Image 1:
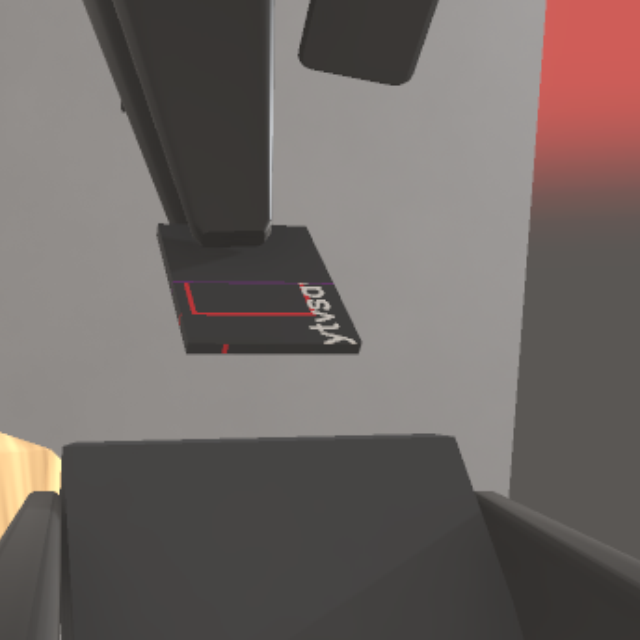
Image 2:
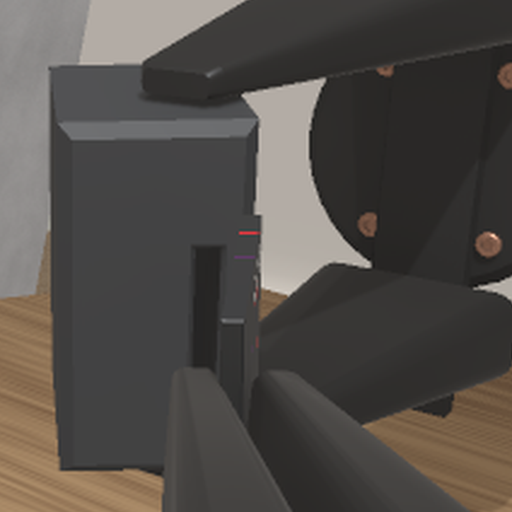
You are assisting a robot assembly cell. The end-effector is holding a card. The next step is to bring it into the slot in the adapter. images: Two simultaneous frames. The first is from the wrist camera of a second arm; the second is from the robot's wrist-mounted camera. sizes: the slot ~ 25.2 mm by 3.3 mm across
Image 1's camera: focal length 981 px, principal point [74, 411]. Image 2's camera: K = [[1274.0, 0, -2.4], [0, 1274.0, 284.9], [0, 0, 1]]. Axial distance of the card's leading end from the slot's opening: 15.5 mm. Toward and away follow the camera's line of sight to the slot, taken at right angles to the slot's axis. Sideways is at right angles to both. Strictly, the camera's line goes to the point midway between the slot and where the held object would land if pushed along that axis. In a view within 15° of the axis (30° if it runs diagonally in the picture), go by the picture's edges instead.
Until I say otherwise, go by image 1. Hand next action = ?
Tilt the card's tail end 3.7 deg right and 12.7 deg to the near side, pivoting on its leading end. Move the card 10 mm left. Then slide it straight in.
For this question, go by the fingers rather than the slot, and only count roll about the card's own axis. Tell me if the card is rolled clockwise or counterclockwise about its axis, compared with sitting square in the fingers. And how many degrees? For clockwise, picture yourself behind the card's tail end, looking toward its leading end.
4.9 deg counterclockwise
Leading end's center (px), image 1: [274, 349]
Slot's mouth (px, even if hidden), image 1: [214, 456]
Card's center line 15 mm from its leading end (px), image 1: [252, 288]
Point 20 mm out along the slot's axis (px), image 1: [193, 338]
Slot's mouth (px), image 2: [205, 341]
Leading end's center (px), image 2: [250, 313]
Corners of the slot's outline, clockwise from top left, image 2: [196, 250], [222, 249], [214, 428], [190, 428]
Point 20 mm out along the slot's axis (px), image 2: [230, 410]
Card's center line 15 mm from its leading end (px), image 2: [242, 366]
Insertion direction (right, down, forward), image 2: [0.01, -0.35, 0.93]
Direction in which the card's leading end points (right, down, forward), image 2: [0.24, -0.35, 0.91]
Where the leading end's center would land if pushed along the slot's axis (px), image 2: [229, 267]
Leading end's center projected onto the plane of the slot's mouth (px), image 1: [296, 443]
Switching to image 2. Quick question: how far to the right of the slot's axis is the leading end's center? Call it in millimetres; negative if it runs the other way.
6
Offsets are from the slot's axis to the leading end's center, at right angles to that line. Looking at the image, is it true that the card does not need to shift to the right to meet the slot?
Yes
